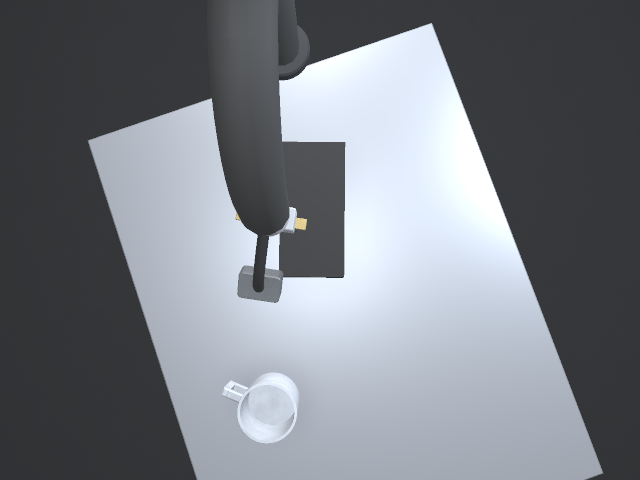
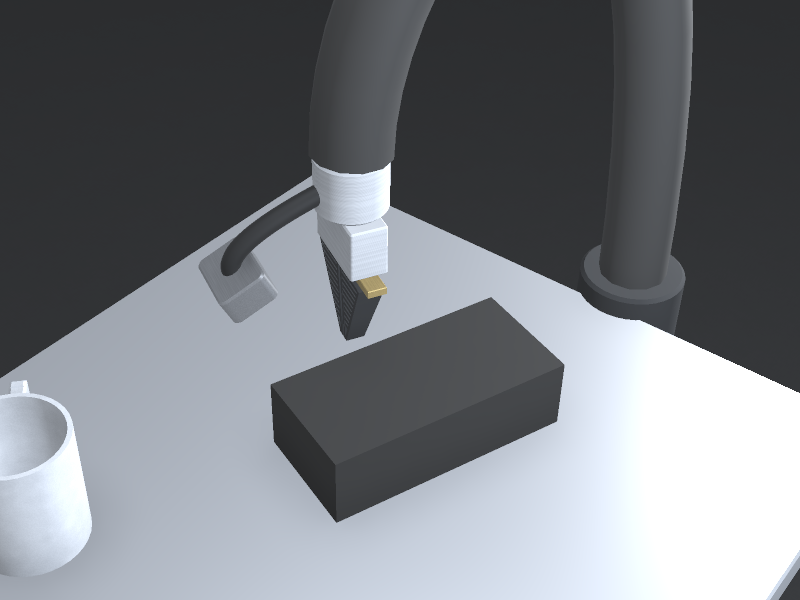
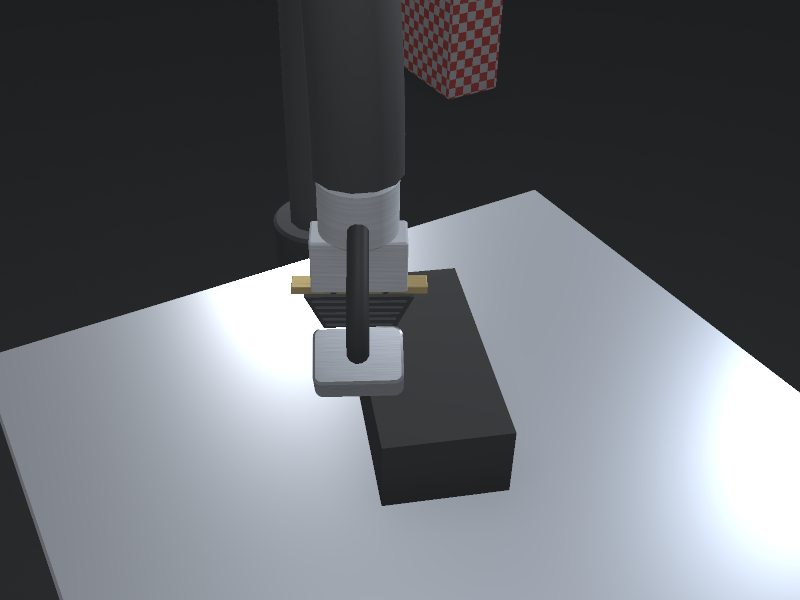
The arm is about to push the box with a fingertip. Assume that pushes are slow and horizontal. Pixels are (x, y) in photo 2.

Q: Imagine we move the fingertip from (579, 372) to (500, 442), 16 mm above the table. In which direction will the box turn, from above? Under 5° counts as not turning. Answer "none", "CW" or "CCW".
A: CW
